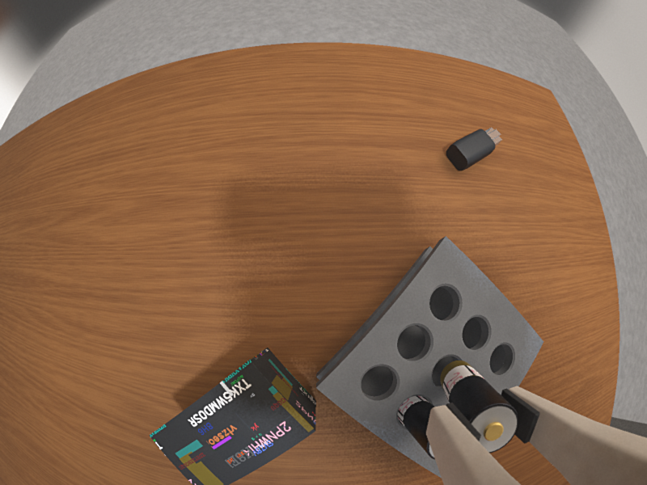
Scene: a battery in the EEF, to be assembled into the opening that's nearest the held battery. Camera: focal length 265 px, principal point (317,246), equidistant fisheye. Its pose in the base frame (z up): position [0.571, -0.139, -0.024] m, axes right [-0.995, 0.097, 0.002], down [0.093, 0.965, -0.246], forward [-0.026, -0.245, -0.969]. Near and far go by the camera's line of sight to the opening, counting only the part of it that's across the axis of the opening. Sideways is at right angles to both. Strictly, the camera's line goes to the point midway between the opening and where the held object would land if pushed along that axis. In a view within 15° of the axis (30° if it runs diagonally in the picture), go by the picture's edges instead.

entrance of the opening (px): (448,373)
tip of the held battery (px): (456,376)
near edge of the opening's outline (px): (434,367)
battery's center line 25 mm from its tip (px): (470,397)
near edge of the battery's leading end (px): (442,370)
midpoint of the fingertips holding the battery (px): (474,409)
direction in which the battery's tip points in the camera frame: [0.31, 0.20, 0.93]
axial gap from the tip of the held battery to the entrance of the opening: 0.0077 m
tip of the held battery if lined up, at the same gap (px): (456,376)
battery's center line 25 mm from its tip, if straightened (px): (492,390)

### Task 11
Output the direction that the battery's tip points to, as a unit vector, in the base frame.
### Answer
[-0.32, -0.01, -0.95]

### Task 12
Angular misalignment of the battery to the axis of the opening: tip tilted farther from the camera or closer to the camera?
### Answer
farther

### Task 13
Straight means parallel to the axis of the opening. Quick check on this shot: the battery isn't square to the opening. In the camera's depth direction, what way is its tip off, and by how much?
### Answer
Away from the camera, 15.4°

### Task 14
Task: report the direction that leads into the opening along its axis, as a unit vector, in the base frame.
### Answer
[0.00, 0.00, -1.00]
